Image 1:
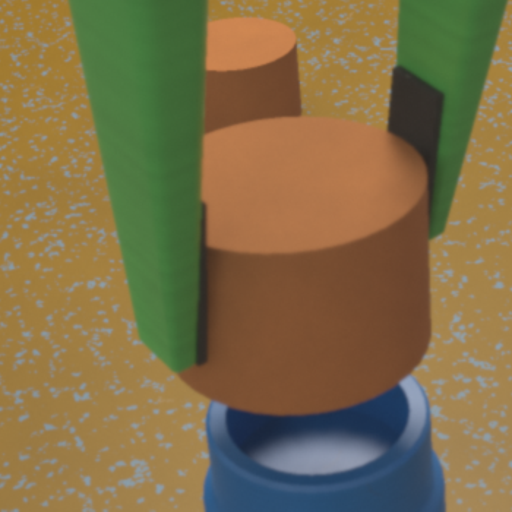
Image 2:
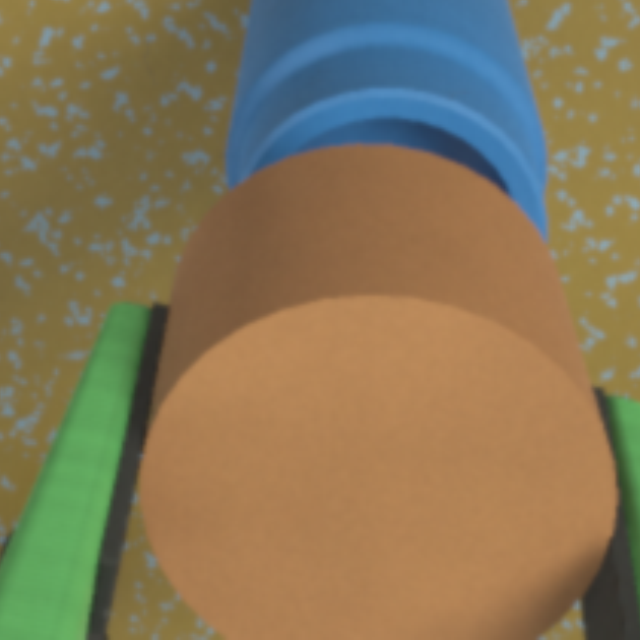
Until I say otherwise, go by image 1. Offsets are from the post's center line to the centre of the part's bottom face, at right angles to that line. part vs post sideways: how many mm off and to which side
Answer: 2.1 mm, left
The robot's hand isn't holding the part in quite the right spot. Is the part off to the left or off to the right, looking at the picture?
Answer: It's off to the left.
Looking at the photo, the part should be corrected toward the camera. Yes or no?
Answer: No
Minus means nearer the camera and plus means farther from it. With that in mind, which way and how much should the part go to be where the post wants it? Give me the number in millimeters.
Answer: +2.0 mm
